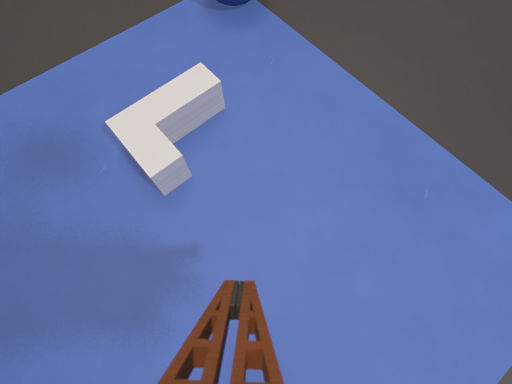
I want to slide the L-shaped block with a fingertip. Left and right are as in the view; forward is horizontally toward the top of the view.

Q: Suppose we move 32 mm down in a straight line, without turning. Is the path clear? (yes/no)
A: yes
